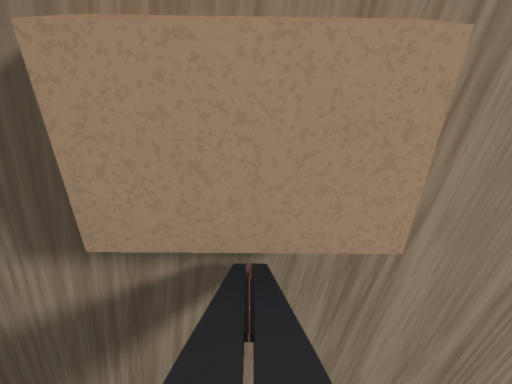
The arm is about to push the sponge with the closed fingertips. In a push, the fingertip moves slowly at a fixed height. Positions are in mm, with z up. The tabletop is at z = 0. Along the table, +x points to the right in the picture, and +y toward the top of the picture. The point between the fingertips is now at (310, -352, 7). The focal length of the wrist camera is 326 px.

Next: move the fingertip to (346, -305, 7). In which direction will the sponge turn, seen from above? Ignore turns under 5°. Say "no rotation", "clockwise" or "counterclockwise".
counterclockwise

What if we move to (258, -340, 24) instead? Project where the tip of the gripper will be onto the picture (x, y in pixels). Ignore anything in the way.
(88, 278)

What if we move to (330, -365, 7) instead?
(299, 291)
